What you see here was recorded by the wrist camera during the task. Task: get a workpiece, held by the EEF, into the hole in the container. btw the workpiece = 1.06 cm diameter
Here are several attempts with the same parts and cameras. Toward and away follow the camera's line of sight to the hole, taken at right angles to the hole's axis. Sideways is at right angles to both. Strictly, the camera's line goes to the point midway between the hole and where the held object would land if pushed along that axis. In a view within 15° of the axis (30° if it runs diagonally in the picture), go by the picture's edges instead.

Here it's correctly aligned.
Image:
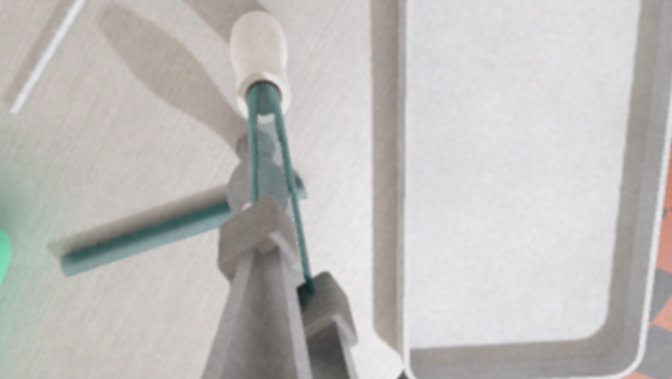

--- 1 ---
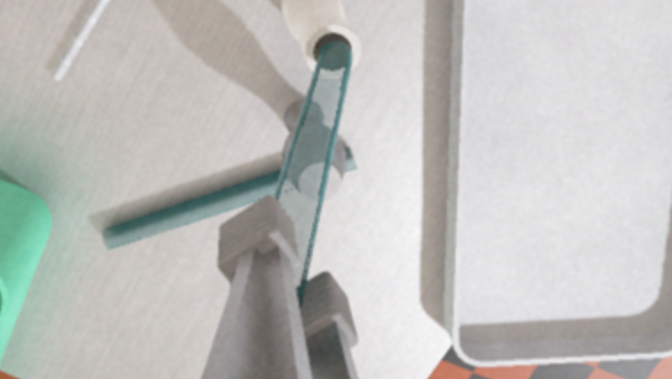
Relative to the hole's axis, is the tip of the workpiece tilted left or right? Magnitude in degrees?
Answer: 11.4° right
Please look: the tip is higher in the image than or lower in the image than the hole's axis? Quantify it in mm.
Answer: 1.3 mm lower
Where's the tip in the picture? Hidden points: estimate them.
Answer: (336, 57)
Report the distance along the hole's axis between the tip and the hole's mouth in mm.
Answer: Unclear from nearly end-on: roughly 0 to 7 mm. A look from the side would settle it.

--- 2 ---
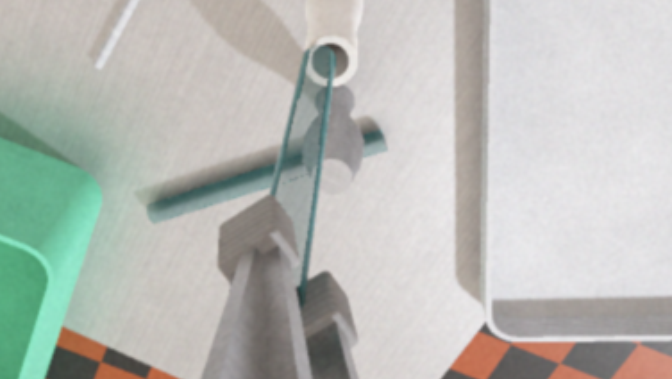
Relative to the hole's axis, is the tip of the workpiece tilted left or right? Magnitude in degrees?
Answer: 1.6° right
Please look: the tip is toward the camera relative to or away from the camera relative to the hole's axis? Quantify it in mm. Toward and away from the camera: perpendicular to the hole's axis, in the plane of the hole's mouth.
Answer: 2.2 mm toward
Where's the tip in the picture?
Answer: (319, 60)
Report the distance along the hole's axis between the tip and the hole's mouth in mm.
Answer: 6.9 mm

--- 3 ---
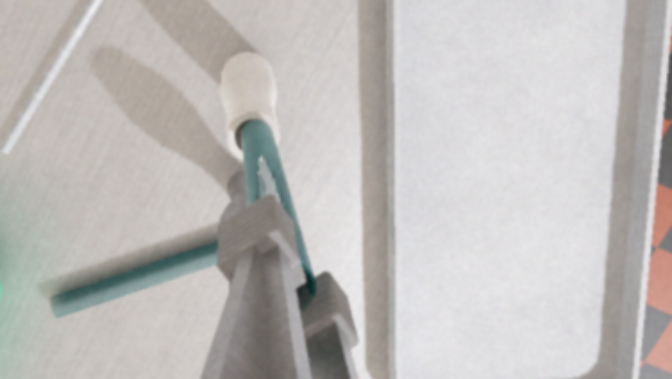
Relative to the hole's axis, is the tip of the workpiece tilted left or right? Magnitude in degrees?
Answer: 0.9° left
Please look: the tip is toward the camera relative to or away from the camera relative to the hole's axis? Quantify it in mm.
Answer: 0.7 mm toward
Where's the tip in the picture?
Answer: (257, 135)
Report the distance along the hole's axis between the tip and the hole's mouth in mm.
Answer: 1.4 mm

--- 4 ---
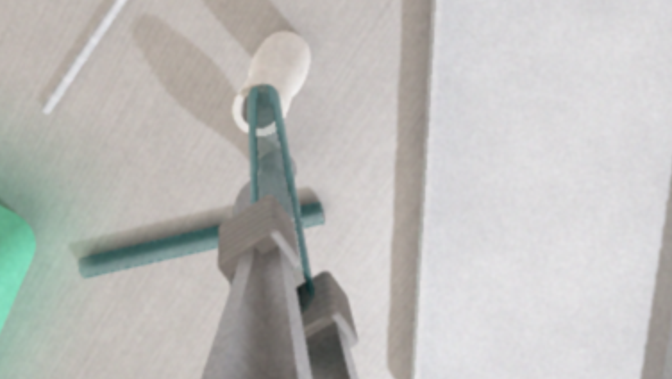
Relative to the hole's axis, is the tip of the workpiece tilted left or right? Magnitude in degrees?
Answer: 8.6° left
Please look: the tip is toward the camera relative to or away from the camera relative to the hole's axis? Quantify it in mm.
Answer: 4.3 mm toward
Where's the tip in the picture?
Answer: (263, 99)
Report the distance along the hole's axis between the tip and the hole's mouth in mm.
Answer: 1.3 mm

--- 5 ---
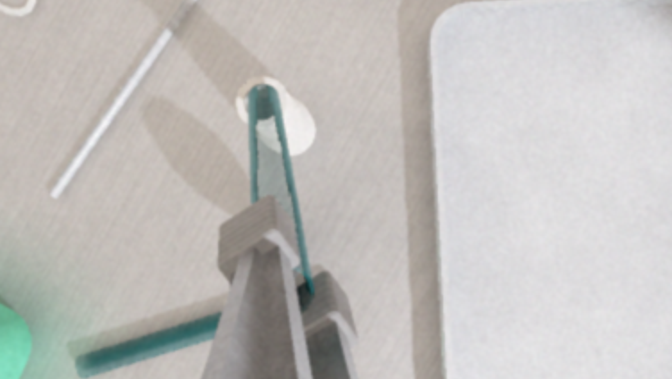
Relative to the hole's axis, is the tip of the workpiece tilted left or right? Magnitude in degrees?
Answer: 8.4° left
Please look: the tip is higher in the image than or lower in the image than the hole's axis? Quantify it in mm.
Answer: 0.1 mm lower
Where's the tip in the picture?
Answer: (263, 99)
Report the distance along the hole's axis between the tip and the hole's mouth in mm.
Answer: Unclear from nearly end-on: roughly 0 to 13 mm. A look from the side would settle it.

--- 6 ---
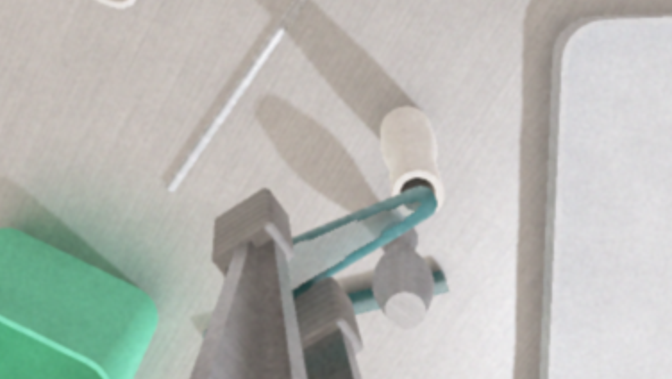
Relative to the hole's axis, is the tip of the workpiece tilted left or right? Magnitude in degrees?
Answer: 13.9° right
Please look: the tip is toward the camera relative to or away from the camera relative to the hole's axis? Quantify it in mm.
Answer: 2.4 mm toward
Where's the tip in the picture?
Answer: (420, 203)
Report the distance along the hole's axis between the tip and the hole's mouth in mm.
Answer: 16.7 mm

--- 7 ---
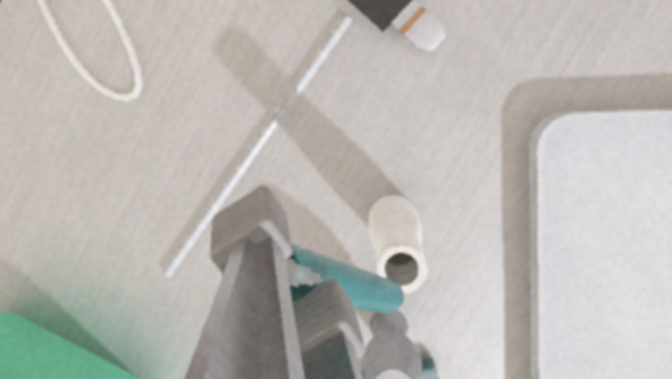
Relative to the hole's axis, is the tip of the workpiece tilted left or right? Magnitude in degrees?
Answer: 11.2° right
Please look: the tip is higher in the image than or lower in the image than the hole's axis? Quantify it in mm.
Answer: 1.1 mm lower
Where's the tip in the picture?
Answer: (387, 295)
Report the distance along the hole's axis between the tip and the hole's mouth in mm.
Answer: Unclear from nearly end-on: roughly 8 to 38 mm. A look from the side would settle it.
